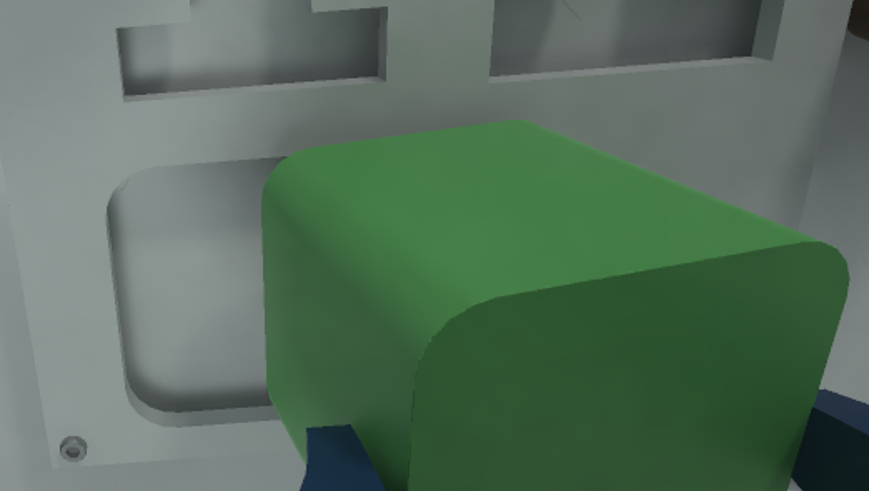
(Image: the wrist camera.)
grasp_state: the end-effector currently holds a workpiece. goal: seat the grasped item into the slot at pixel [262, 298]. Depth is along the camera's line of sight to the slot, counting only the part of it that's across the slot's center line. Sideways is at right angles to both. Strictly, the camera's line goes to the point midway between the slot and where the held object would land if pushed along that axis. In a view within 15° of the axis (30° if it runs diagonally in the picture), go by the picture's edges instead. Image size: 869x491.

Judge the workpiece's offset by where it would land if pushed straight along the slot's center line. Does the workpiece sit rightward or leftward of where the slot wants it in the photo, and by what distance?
Rightward, 27.6 mm
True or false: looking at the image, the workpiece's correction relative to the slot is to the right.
False
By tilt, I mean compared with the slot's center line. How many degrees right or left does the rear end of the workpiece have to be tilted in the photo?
9° left.
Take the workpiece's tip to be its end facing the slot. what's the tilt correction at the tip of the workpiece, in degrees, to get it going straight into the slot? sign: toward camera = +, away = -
-6°
